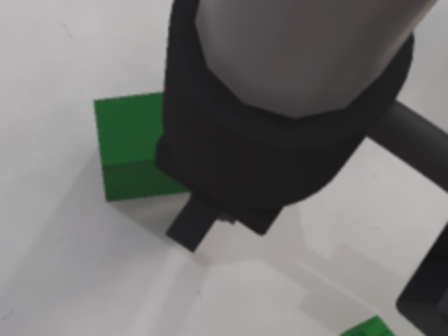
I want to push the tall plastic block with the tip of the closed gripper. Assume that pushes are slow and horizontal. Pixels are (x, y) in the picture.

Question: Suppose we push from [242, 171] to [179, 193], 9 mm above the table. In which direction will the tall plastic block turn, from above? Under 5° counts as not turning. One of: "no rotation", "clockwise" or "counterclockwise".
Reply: clockwise
